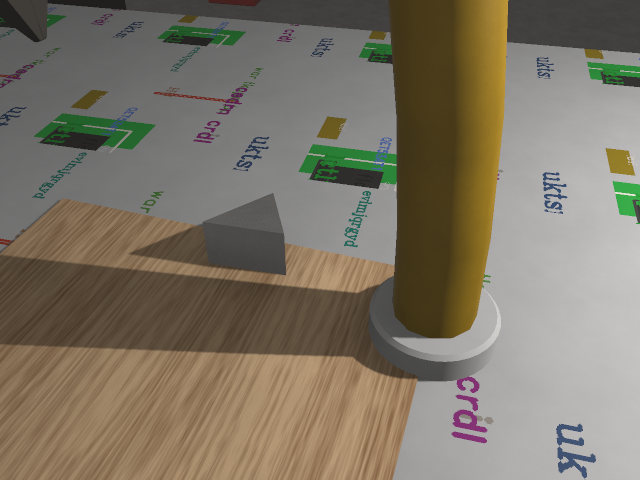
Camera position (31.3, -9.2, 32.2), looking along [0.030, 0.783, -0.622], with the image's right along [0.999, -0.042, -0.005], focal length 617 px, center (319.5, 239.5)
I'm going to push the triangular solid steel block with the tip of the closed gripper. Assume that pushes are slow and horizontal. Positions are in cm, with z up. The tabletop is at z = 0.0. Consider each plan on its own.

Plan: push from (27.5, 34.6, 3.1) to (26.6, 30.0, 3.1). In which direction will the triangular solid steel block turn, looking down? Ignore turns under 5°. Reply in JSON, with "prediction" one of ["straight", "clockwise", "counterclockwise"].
{"prediction": "counterclockwise"}

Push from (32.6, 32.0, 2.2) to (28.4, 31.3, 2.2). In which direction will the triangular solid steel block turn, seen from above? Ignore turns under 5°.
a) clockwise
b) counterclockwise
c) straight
b

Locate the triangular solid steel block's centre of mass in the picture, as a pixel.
(255, 236)

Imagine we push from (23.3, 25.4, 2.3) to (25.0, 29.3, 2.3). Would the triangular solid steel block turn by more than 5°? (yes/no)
yes

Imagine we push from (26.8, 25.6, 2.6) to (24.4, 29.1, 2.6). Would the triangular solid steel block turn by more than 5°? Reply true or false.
true

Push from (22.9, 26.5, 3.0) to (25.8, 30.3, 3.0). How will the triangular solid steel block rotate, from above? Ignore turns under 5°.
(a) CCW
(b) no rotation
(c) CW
c
